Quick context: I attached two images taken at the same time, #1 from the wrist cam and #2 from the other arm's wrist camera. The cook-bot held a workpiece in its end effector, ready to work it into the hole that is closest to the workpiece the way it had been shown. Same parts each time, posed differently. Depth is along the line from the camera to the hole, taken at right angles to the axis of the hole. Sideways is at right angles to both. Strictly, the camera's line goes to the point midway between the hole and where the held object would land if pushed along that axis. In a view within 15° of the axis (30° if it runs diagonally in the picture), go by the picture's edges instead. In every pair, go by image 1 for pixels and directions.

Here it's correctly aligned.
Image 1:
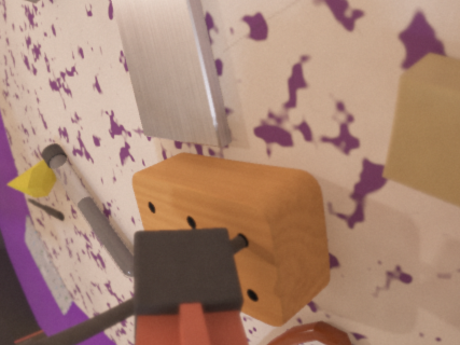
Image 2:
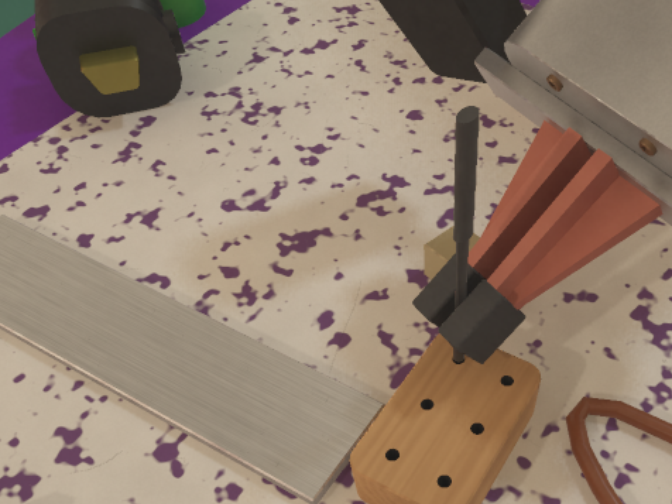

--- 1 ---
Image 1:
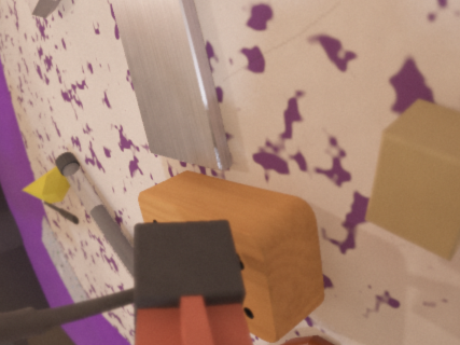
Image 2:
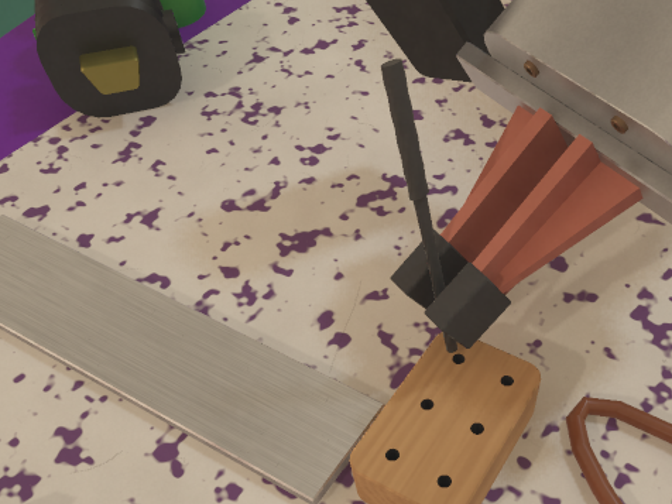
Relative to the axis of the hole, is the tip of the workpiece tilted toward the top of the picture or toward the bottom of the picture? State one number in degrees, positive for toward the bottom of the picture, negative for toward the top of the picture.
8

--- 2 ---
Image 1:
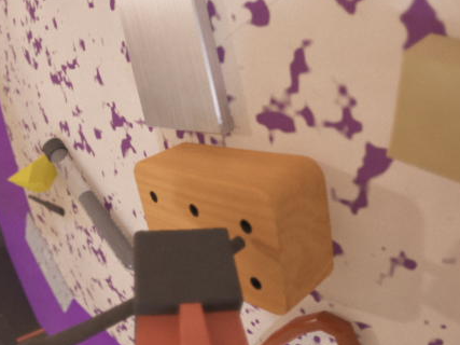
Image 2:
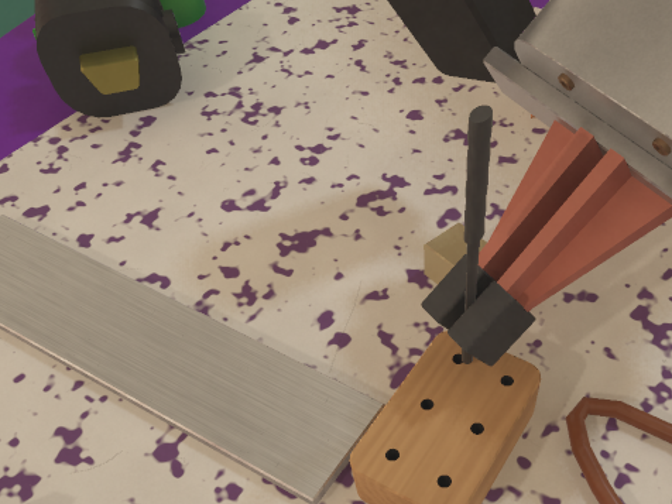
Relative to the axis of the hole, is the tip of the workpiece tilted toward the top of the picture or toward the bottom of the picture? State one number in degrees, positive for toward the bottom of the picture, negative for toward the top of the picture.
0
